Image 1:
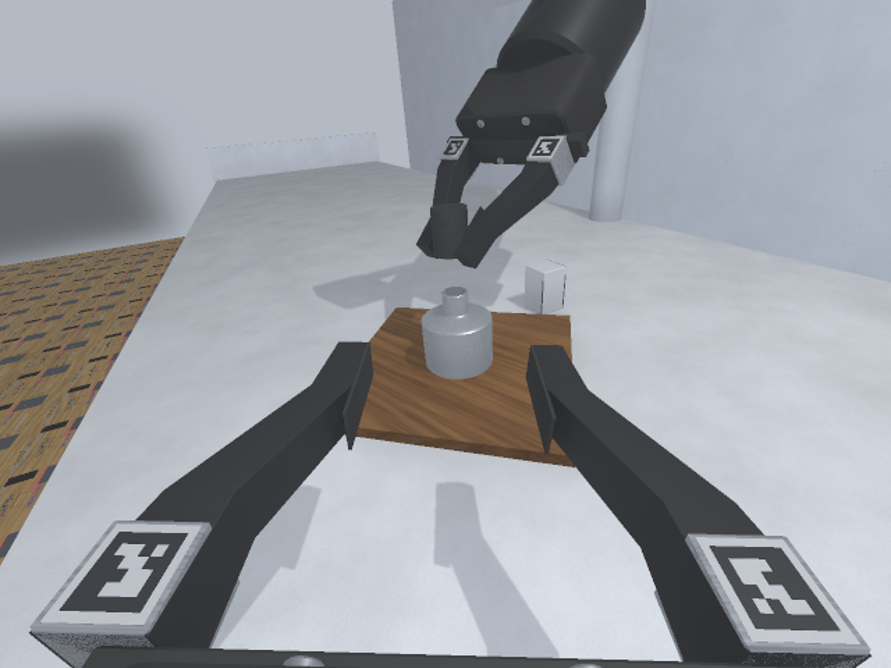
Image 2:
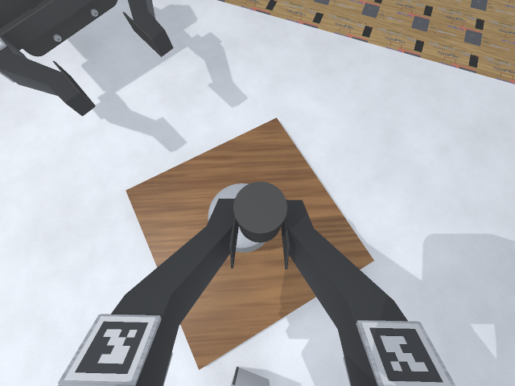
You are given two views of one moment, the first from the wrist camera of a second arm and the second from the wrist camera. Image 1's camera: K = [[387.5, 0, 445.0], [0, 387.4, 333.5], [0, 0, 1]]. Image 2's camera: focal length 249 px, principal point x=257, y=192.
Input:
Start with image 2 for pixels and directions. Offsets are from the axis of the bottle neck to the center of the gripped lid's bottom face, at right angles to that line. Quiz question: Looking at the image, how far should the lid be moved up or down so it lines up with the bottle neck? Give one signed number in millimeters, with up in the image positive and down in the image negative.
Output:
+12.3 mm
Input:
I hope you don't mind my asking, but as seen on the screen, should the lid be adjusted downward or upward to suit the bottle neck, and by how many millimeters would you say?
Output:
Upward, 12.3 mm
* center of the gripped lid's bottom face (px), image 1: x=451, y=253
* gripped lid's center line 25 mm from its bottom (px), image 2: x=260, y=208
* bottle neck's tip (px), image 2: x=239, y=207
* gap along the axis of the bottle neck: 17.8 mm
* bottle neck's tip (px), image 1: x=454, y=291
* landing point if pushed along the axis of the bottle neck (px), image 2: x=259, y=227
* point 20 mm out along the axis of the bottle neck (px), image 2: x=236, y=196
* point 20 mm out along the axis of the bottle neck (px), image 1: x=452, y=259
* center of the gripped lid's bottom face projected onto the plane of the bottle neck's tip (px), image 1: x=453, y=280
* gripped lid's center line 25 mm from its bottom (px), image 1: x=448, y=212
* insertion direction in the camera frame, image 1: [0.07, 0.87, 0.49]
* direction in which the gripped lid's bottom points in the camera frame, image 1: [0.07, 0.87, 0.49]
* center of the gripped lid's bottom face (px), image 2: x=260, y=221
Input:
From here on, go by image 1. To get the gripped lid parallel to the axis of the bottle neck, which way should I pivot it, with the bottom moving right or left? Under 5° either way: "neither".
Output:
neither
